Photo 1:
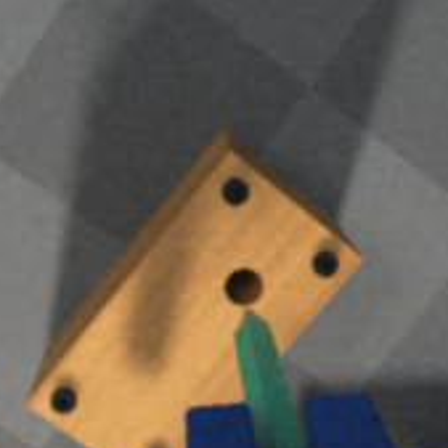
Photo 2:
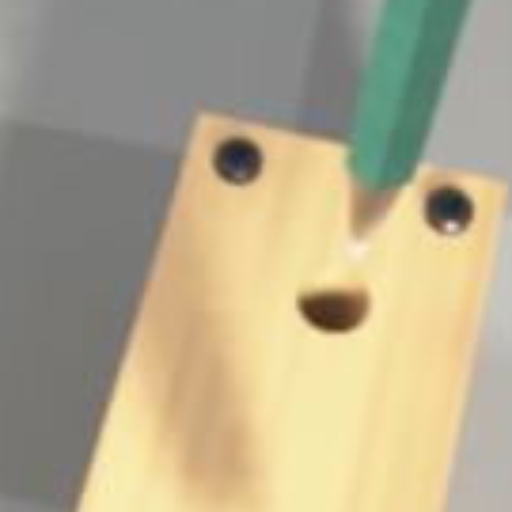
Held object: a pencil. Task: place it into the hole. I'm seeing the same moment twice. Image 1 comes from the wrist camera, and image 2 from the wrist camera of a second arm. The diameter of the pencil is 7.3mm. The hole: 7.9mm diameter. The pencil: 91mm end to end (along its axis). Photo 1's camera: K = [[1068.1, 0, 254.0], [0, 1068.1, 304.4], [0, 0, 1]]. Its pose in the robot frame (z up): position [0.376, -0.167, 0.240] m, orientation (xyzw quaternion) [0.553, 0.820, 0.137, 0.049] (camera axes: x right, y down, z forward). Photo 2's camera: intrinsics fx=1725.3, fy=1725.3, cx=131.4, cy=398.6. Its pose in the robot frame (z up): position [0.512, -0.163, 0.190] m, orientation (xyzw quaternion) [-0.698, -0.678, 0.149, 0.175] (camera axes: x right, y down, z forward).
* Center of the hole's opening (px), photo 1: (243, 287)
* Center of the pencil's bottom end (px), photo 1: (247, 308)
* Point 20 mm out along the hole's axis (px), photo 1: (250, 316)
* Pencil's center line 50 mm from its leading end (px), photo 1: (269, 406)
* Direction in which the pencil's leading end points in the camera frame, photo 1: [-0.07, -0.28, 0.96]
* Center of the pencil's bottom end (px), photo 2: (354, 257)
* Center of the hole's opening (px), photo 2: (333, 301)
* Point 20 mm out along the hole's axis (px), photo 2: (362, 194)
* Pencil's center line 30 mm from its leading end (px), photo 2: (407, 68)
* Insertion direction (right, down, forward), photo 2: [-0.03, 0.45, 0.89]
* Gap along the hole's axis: 10.6 mm
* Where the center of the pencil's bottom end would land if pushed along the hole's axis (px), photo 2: (339, 311)
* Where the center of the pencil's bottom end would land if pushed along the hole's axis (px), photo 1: (244, 293)

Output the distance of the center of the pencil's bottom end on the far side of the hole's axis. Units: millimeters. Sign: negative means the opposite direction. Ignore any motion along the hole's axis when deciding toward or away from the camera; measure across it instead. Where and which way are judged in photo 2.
-1.0

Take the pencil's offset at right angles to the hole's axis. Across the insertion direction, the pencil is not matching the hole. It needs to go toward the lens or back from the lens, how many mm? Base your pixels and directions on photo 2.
Back from the lens, 1.0 mm.

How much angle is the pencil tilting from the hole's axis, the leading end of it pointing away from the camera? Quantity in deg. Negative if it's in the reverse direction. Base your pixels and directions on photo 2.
0

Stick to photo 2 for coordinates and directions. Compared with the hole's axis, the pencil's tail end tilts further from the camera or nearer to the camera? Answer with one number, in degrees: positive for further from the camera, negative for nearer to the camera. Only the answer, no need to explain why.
0

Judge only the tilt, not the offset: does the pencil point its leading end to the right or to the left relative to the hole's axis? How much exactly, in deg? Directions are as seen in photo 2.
0 deg

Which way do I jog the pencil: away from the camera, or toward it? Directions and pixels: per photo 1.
toward

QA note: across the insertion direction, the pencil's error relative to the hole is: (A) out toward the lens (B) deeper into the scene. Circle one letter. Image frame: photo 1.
B
